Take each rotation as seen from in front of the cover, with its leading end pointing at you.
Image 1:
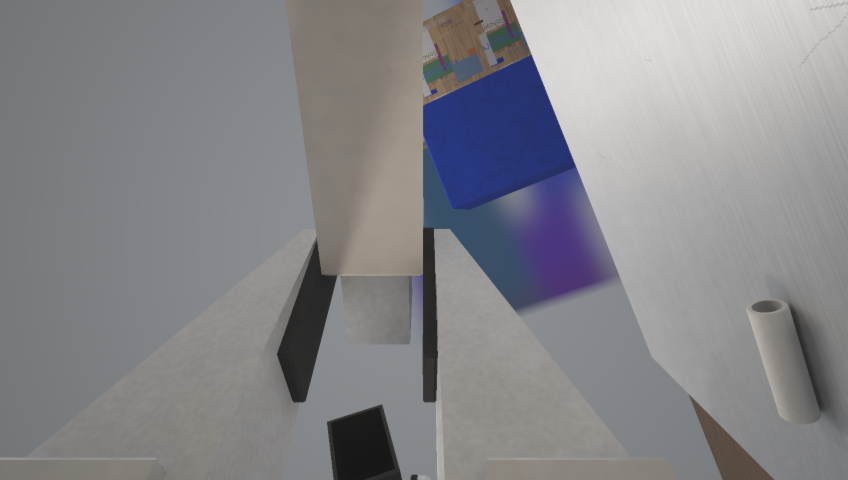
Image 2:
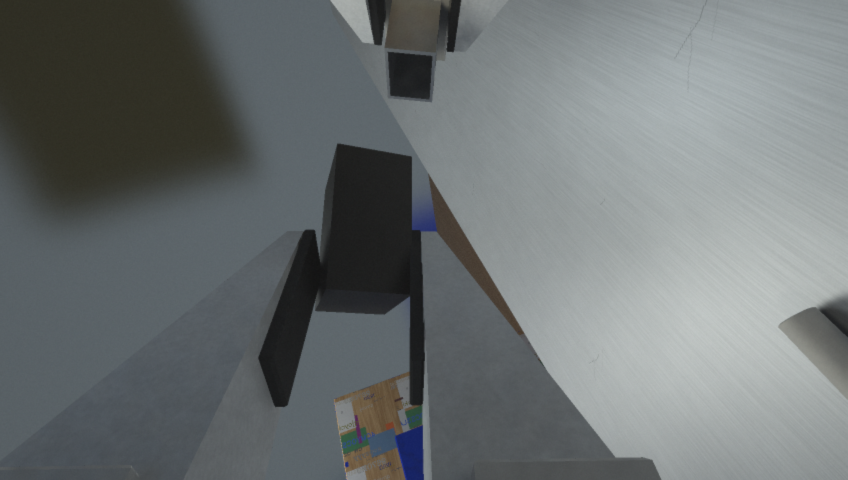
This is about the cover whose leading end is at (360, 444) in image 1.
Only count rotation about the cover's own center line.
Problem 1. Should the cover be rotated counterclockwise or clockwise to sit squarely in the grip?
Clockwise

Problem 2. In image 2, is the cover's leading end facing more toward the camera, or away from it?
Away
